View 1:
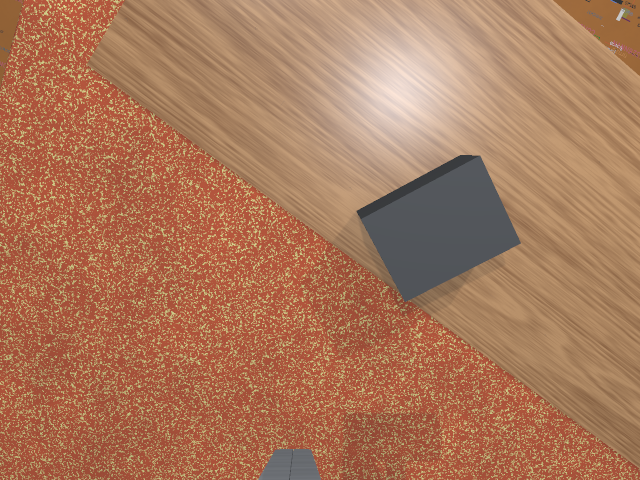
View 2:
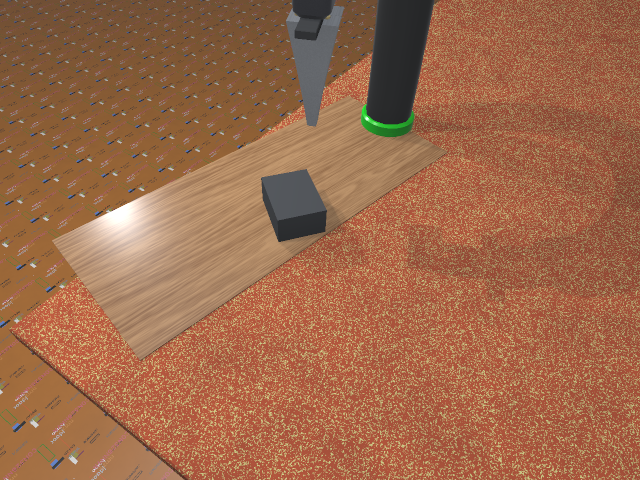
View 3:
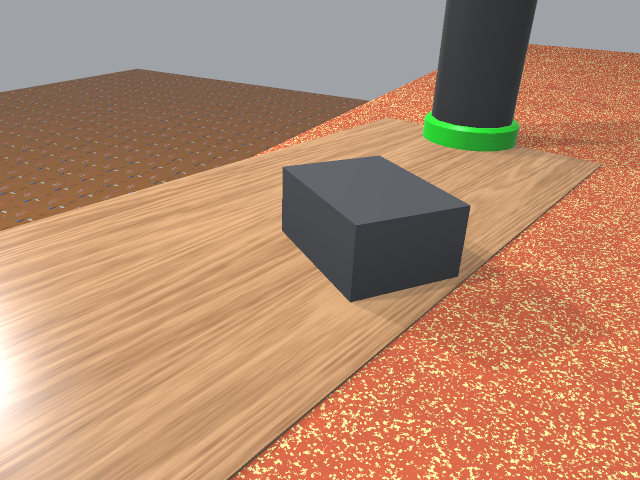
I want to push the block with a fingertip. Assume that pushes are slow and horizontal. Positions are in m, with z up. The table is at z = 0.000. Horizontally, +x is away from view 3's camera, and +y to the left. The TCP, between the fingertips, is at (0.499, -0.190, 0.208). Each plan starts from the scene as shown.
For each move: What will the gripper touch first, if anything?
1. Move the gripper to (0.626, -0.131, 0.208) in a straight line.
Nothing
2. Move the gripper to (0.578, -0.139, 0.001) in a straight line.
The block
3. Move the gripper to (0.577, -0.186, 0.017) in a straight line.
The block
